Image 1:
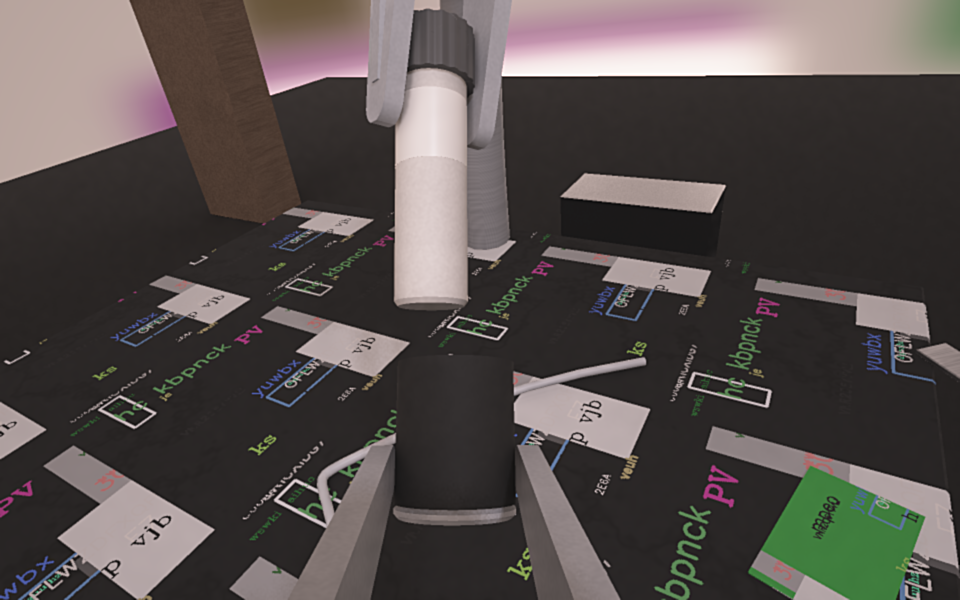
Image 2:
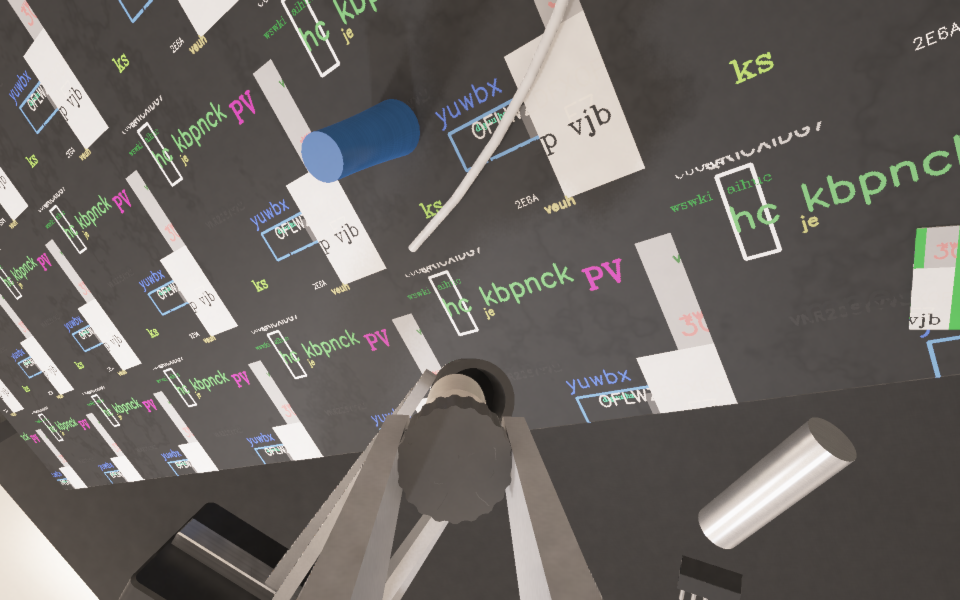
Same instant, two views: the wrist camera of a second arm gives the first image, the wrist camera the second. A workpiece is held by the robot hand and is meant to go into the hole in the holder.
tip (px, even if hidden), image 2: (456, 401)
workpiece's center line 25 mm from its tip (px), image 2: (455, 421)
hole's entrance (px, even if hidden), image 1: (455, 363)
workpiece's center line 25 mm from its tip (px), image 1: (431, 188)
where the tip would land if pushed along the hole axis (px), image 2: (453, 398)
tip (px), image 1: (431, 306)
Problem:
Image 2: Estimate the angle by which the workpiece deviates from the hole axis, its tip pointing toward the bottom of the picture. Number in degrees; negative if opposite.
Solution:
-5
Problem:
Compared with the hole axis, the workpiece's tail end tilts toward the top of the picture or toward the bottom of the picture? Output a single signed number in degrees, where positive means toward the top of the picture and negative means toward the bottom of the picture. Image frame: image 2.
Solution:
-5
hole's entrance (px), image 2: (473, 400)
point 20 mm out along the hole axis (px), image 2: (481, 406)
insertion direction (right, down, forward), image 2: [-0.09, 0.09, 0.99]
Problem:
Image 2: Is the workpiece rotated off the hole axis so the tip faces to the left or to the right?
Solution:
right
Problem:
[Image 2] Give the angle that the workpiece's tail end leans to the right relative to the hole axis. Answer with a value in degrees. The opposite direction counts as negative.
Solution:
-4
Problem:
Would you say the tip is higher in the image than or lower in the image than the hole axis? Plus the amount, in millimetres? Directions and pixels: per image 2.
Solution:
0.5 mm higher
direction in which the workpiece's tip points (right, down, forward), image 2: [-0.02, 0.00, 1.00]
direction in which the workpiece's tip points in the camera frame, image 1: [0.01, 0.99, -0.12]
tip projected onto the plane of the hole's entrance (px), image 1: (430, 361)
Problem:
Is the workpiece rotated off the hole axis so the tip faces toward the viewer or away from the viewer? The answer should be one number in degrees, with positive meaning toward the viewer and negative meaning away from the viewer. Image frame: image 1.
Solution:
-6
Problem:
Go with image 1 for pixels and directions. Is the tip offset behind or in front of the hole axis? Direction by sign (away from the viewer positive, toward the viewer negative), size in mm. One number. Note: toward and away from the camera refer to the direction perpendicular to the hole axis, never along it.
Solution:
-2.6
